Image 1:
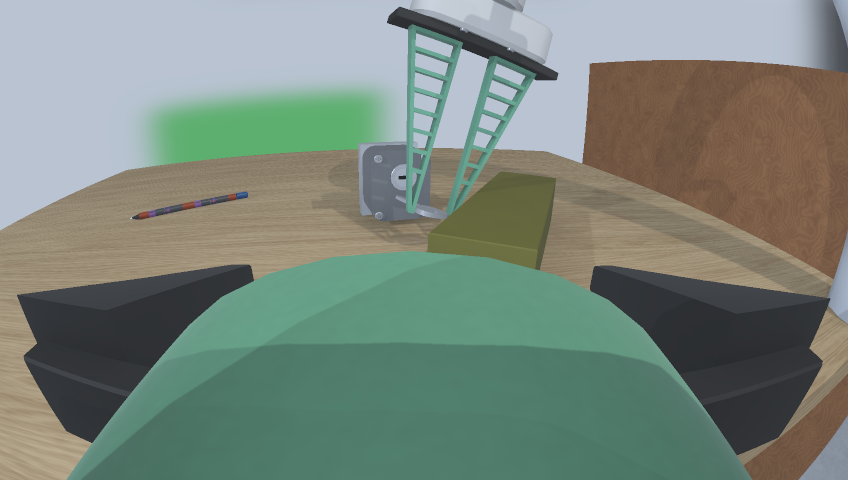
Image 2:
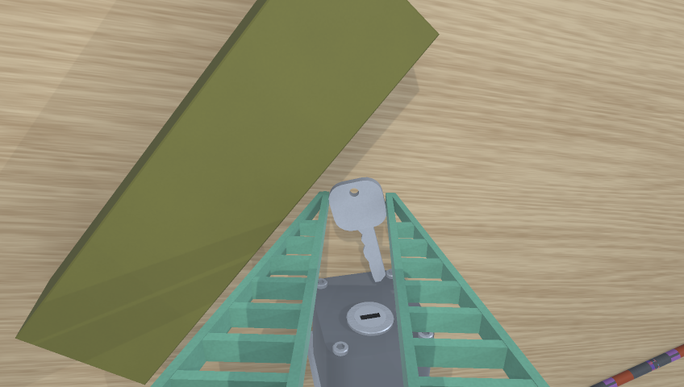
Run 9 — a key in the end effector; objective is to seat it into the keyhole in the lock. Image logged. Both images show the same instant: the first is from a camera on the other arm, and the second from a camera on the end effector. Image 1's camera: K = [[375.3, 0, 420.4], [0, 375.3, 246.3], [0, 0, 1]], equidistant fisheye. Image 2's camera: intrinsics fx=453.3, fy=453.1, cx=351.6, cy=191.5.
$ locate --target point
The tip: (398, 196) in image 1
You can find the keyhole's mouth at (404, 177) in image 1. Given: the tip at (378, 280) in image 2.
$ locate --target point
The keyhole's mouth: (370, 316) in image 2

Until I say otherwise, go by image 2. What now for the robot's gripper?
Swing the key's back end 14 deg to the right and 3 deg further from the camera, pivoting on its tip. Twist it 15 deg anticlockwise, as seen from its back end. Shift the key 3 mm to the left and 14 mm nearer to the camera. Then guide it straight in.
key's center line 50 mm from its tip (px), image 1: (436, 215)
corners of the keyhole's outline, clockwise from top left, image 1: (398, 175), (409, 175), (409, 179), (398, 179)
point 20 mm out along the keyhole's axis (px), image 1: (411, 182)
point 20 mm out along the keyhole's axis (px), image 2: (371, 279)
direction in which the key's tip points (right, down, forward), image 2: [0.23, 0.86, 0.45]
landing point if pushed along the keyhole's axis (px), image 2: (377, 296)
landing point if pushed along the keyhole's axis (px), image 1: (395, 193)
